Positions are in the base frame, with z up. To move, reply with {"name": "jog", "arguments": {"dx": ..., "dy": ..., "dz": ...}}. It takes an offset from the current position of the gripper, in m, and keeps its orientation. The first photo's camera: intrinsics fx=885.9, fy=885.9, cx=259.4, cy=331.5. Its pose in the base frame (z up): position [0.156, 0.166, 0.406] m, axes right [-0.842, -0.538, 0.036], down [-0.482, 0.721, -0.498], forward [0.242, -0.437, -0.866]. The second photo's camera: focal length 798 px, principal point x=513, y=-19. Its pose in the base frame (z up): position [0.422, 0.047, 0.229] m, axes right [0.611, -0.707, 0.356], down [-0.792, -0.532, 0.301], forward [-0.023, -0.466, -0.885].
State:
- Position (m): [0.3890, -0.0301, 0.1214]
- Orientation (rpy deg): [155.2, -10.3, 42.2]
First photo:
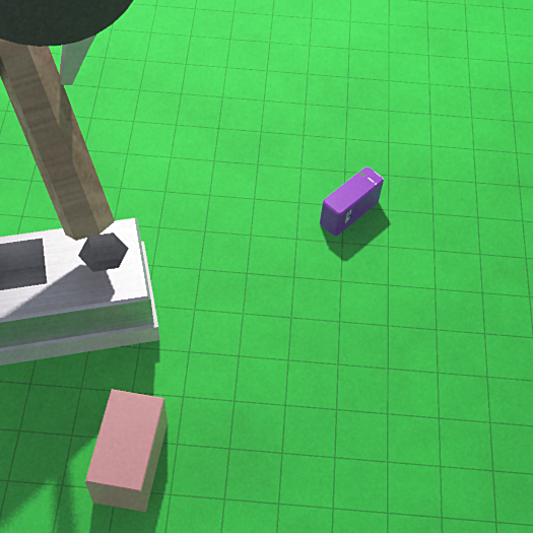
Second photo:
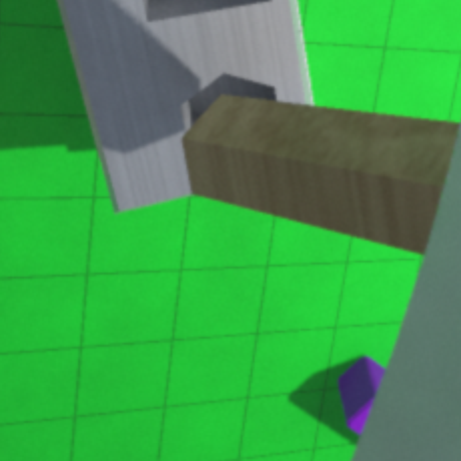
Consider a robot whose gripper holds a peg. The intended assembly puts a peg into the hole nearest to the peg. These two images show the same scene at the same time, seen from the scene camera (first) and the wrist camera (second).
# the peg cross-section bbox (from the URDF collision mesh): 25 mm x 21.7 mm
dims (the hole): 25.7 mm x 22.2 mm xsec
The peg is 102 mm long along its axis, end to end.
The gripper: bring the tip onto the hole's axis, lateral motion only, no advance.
{"name": "jog", "arguments": {"dx": -0.0020, "dy": -0.0034, "dz": 0.0000}}
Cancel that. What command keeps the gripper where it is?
{"name": "jog", "arguments": {"dx": 0.0000, "dy": 0.0000, "dz": 0.0000}}
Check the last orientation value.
[155.2, -10.3, 42.2]
